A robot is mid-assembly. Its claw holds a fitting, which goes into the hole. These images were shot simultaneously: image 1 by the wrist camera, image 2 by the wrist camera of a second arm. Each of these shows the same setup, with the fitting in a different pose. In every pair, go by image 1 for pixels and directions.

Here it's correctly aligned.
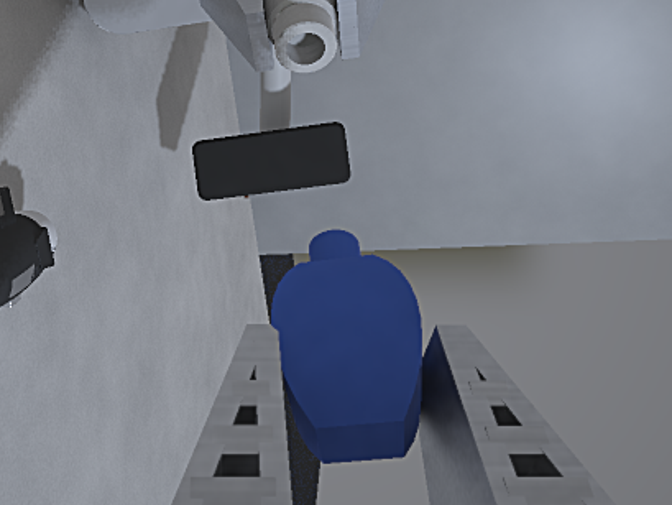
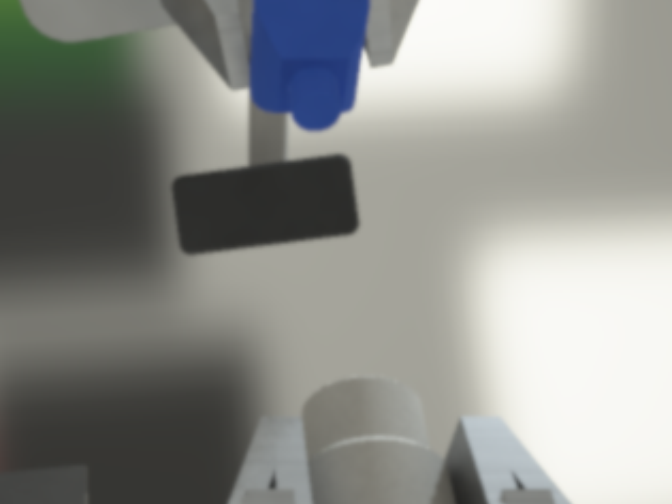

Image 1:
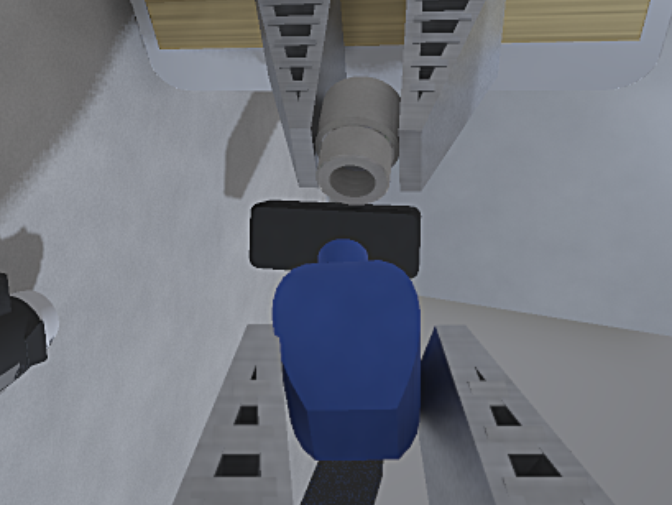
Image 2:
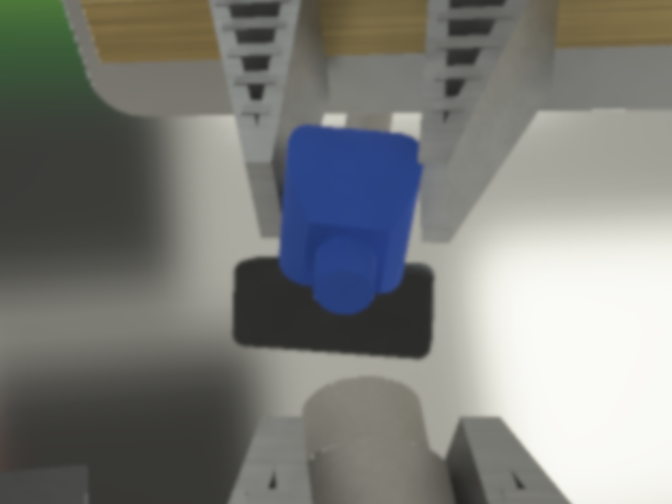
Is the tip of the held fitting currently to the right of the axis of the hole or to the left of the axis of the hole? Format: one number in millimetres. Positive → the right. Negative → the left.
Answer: 0.1

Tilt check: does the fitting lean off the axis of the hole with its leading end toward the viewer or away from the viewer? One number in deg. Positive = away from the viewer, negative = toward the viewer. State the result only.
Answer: 9

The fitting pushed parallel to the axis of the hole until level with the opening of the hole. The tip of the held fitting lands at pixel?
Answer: (353, 174)

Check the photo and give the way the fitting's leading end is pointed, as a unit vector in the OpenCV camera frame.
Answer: [0.08, -0.59, 0.80]
